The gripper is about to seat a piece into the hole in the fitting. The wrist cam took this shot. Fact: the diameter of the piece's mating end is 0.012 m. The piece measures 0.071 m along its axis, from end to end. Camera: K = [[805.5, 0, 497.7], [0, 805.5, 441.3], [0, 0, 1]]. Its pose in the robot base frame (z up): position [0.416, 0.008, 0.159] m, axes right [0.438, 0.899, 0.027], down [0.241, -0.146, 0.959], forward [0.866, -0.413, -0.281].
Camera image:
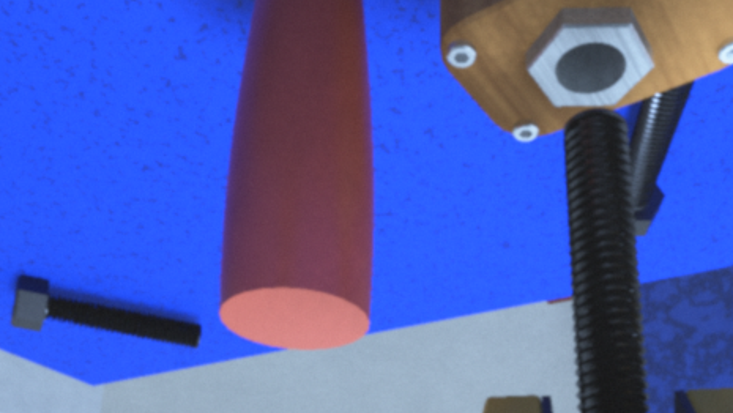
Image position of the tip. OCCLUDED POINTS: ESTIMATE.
(594, 127)
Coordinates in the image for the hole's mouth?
(590, 69)
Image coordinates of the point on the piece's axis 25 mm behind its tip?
(603, 252)
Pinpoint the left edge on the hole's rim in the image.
(555, 74)
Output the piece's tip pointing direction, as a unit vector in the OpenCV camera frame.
[-0.03, -0.96, 0.26]
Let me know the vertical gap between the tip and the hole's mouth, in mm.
14
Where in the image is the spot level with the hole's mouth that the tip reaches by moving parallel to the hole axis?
(590, 64)
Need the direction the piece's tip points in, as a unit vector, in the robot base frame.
[-0.02, 0.01, -1.00]
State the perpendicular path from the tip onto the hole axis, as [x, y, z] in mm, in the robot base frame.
[1.0, -0.3, 0.0]
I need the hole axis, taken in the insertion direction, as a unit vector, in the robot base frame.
[0.00, 0.00, -1.00]
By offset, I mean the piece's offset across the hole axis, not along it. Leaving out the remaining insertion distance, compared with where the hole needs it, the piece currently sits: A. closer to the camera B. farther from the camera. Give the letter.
A
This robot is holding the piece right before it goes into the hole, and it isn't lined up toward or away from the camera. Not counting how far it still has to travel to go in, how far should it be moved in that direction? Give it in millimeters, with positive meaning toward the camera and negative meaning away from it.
-1 mm
